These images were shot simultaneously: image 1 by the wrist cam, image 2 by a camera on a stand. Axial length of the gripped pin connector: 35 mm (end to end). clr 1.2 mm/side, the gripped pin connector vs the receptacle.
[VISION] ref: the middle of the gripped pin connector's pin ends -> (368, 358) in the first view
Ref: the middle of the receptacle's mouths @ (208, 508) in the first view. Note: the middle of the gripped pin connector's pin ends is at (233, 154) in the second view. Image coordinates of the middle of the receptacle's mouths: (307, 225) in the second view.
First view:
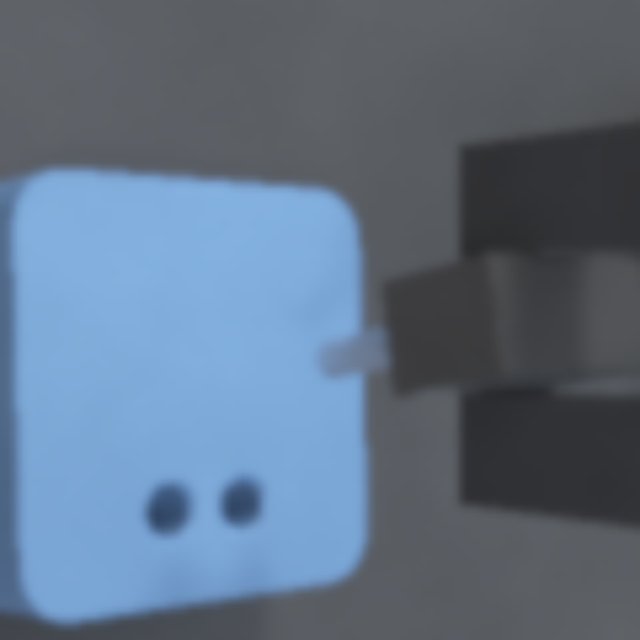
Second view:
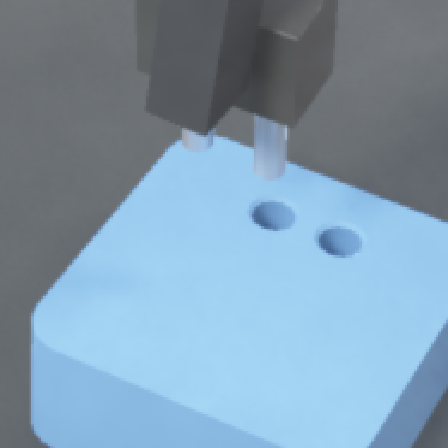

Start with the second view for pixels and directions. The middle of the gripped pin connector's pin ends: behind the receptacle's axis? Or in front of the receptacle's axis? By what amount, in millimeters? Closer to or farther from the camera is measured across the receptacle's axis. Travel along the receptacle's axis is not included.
in front, 15.8 mm
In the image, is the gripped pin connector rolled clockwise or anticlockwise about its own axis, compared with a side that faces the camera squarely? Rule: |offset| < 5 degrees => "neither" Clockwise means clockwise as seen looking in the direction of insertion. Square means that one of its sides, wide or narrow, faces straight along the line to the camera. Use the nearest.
clockwise
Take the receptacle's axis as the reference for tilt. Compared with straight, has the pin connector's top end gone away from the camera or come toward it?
Toward
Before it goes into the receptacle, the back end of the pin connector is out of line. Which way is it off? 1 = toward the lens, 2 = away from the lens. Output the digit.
1
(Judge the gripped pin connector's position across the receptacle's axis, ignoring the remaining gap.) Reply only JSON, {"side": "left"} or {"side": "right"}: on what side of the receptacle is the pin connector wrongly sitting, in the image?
{"side": "left"}
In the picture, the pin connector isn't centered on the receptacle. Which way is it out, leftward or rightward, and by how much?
Leftward, 12.5 mm
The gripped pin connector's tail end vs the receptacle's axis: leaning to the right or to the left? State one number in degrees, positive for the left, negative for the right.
2
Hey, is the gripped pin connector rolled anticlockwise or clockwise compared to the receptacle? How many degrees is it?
0 degrees
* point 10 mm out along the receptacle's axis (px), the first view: (253, 511)
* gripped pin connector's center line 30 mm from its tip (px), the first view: (544, 321)
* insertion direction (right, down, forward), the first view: [-0.69, 0.05, 0.72]
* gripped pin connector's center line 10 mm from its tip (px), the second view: (234, 107)
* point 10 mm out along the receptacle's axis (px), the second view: (312, 179)
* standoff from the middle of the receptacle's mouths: 27.1 mm
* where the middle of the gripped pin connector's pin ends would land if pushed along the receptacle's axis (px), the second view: (222, 286)
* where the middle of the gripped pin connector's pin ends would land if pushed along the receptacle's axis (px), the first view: (238, 363)
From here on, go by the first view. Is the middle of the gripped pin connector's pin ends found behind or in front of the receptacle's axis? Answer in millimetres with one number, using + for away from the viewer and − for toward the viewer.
4.4
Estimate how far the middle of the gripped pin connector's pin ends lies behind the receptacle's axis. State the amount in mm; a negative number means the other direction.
4.4
